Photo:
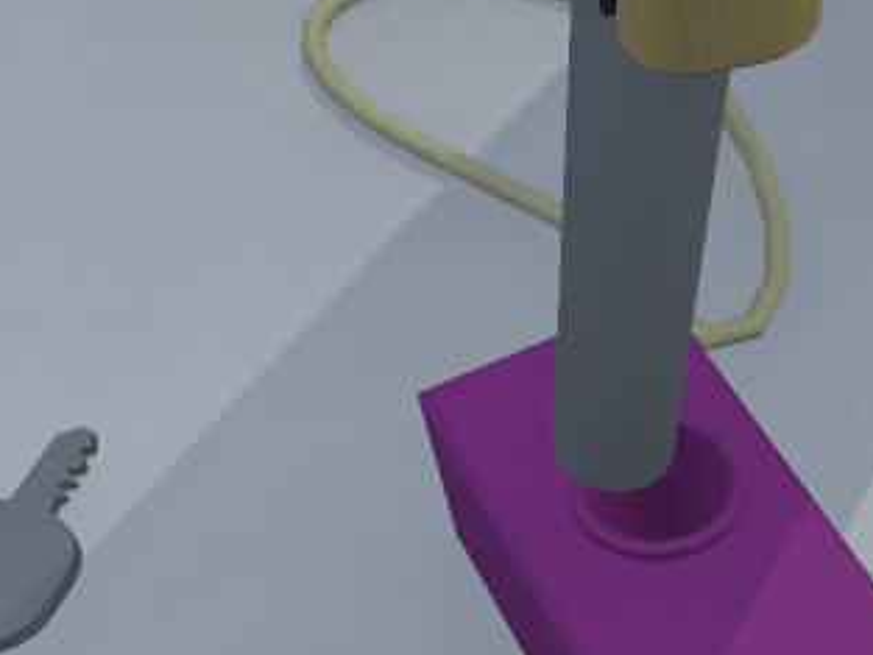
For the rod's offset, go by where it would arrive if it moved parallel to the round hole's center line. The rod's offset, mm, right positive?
-5.7 mm
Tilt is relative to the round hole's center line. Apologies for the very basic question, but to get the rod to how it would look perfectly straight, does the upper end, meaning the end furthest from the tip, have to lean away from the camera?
No
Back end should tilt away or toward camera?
toward
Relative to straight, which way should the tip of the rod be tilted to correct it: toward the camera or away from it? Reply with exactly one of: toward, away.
away
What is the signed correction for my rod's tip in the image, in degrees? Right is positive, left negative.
7°
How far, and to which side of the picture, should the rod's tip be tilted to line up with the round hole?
7° to the right
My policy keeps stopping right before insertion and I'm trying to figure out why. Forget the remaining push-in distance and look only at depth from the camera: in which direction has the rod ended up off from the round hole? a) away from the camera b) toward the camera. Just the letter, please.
a
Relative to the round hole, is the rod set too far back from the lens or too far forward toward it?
Too far back from the lens, 2.6 mm.
